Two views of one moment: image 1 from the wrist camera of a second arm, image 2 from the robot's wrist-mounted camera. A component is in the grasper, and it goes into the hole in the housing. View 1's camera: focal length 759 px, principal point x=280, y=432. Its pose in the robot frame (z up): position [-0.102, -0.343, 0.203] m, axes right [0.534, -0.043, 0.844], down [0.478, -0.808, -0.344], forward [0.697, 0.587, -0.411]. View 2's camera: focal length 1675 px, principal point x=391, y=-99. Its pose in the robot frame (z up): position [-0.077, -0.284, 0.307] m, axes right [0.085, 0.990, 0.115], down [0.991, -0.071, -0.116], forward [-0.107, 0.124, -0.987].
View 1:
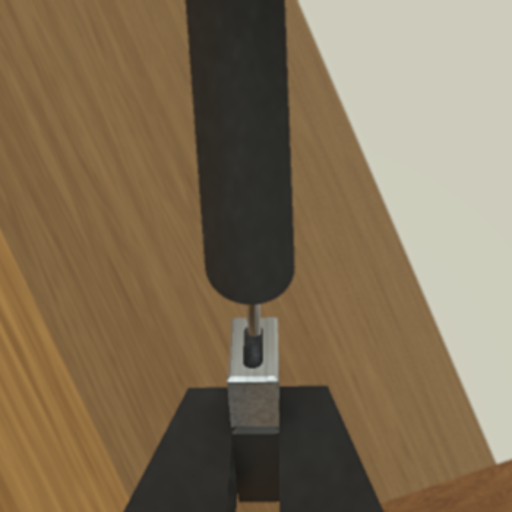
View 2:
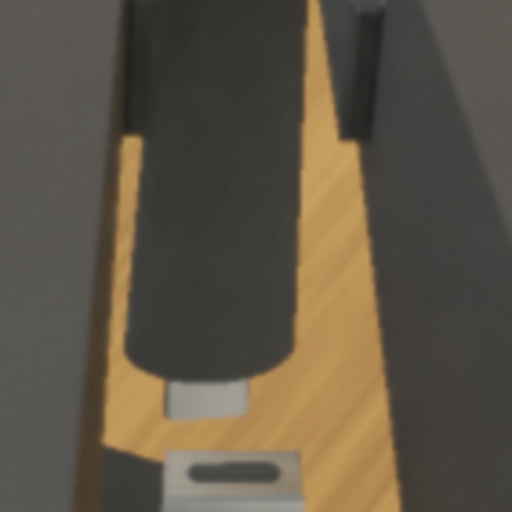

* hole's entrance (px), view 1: x=253, y=346
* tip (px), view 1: x=252, y=316
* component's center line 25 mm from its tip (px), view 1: x=239, y=80
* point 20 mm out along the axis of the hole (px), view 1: x=244, y=189
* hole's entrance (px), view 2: x=234, y=472
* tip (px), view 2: x=205, y=412
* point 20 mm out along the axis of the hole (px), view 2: x=249, y=270
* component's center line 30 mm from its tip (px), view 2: x=226, y=84
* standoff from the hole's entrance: 6.4 mm
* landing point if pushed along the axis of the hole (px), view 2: x=201, y=475
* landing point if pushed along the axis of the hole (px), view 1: x=255, y=361
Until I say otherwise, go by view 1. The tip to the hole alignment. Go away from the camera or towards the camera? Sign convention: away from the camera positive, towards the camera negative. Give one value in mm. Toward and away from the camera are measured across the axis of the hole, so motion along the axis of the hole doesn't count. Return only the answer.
2.6
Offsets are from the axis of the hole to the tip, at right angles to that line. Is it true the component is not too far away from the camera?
Yes
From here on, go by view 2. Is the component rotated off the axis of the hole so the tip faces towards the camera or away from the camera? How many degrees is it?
0°
